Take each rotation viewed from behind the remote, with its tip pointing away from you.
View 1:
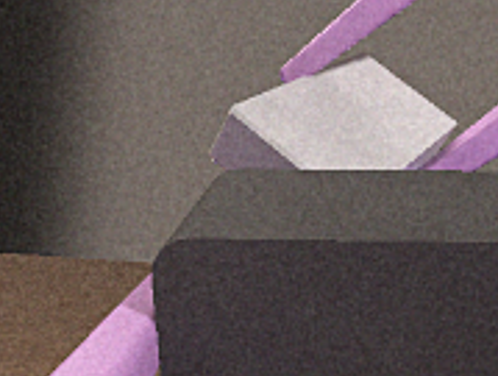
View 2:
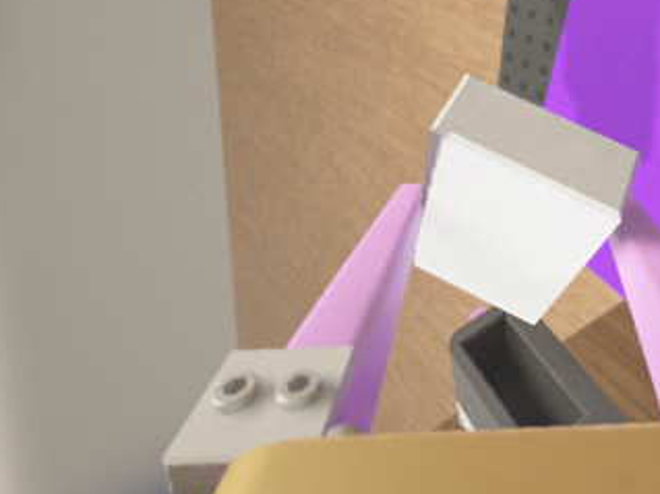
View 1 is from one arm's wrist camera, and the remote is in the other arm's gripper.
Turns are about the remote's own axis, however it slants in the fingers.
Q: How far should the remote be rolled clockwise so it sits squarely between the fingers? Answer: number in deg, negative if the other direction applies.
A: -25.0
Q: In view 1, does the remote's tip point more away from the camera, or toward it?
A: Toward
